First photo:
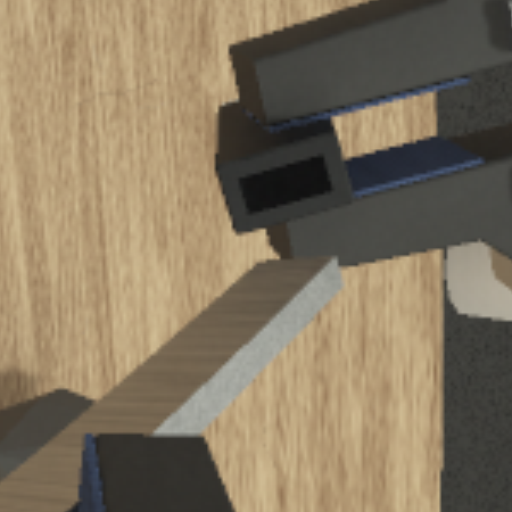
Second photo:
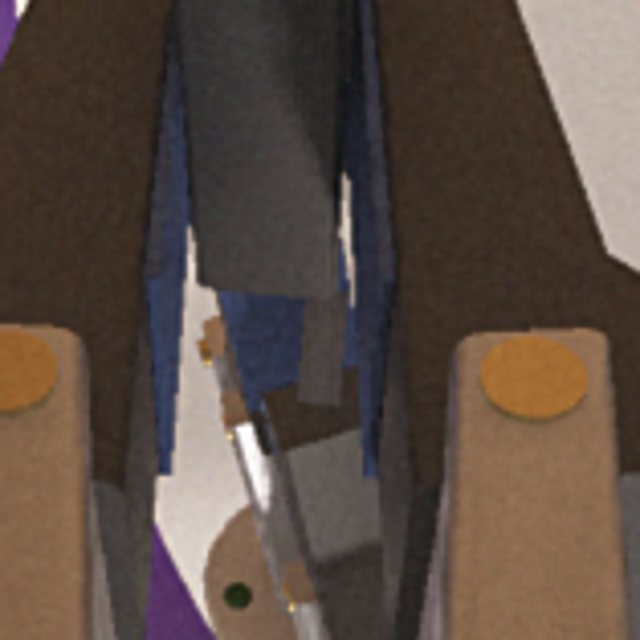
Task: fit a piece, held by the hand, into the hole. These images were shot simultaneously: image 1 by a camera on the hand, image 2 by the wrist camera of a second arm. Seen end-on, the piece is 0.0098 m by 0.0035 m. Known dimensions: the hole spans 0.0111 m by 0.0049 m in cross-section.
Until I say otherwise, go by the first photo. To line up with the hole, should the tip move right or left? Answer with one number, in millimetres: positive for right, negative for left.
-0.3
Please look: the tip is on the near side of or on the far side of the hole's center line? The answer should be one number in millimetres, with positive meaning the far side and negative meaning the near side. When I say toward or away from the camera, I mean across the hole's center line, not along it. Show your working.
The first photo: tip at (301, 273), hole at (285, 185)
The second photo: tip at (322, 347), hole at (275, 205)
Let g be the gap along the axis, d the offset away from the first photo's camera, and s the offset to the right in the first photo
s ≈ 0.3 mm
In the first photo it looks 9.7 mm out along the axis: 0.29 g + 0.96 d = 9.7
In the second photo it looks 12.3 mm out along the axis: 0.57 g - 0.02 d + 0.82 s = 12.3
Solving: g = 21.3 mm, d = 3.7 mm
=> 3.7
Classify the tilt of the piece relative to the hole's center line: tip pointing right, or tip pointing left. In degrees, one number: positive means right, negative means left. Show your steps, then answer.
Tip at (301, 273)
30 mm back along its center line: (153, 411)
If it were straight, that would be at (317, 398)
The difference has a component of 167.9 px left
At about 11.31 px/mm, that's 167.9 / 11.31 = 14.8 mm
Its rear end leans asin(14.8 / 30) = 30° that way, so its tip points right
=> 30
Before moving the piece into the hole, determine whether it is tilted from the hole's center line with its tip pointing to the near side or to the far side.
Near side
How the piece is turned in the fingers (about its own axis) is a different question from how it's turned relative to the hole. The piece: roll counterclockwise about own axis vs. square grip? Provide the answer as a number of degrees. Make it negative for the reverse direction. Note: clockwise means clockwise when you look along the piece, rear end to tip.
27
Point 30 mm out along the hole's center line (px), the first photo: (297, 271)
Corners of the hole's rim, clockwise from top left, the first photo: (237, 178), (323, 154), (333, 191), (248, 214)
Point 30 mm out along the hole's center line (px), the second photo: (279, 393)
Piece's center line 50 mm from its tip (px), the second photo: (323, 343)
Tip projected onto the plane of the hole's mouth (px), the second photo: (327, 207)
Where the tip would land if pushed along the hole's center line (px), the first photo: (292, 212)
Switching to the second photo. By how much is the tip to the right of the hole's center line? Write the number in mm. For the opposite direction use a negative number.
3.7
